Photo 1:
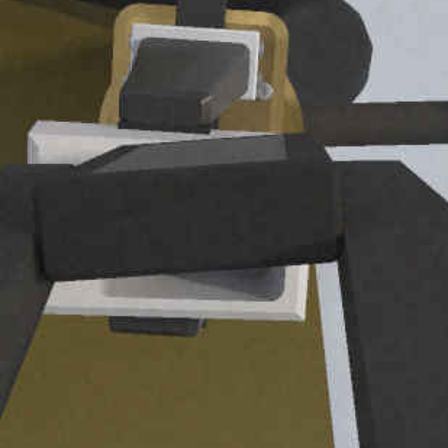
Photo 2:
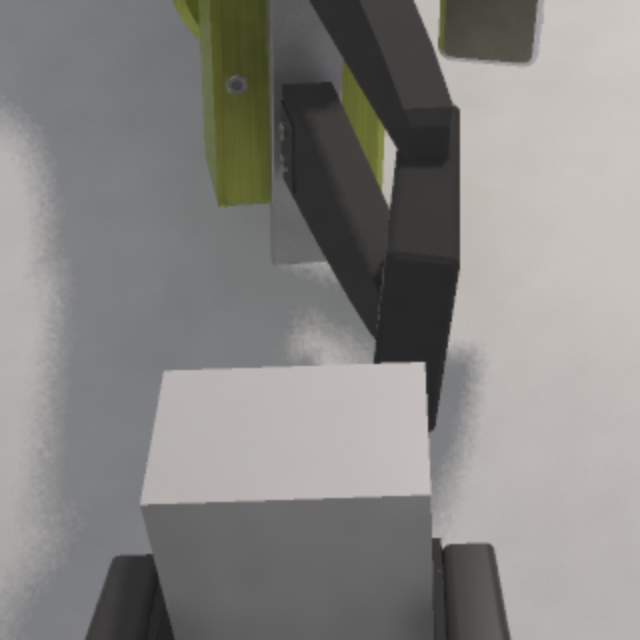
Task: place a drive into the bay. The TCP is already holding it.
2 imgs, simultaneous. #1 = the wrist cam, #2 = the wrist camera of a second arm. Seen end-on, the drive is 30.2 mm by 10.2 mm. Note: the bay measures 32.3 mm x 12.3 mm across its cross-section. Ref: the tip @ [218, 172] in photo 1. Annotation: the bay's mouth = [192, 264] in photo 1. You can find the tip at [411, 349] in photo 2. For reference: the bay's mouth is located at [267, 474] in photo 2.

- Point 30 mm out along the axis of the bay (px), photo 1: [206, 313]
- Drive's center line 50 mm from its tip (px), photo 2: [421, 192]
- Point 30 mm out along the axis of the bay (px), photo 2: [279, 323]
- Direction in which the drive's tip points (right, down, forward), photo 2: [-0.03, 0.57, -0.82]
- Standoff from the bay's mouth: 22 mm
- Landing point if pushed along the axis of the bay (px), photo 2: [415, 461]
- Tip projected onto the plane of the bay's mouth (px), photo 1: [206, 152]

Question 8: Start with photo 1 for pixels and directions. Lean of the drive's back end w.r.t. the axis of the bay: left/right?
Left

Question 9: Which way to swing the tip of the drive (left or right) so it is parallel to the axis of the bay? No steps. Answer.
Left

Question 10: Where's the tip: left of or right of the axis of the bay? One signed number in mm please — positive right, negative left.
3

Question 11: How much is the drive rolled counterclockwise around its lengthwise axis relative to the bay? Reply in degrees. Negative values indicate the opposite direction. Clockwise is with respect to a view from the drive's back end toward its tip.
7.8

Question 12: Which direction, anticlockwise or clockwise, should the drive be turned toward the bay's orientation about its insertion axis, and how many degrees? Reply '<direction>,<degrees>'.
clockwise,7.8

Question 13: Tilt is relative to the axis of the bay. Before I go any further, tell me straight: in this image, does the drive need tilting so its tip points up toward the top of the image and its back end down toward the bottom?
Yes

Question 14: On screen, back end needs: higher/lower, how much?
Lower, 3.6°

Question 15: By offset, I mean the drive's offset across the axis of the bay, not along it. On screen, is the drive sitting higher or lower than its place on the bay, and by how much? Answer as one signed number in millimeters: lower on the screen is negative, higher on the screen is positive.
+19 mm

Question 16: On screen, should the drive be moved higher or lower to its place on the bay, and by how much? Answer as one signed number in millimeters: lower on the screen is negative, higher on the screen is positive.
-19 mm

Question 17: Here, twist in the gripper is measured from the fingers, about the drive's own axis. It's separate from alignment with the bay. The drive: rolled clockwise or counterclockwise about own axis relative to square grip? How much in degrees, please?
Counterclockwise, 3.5°
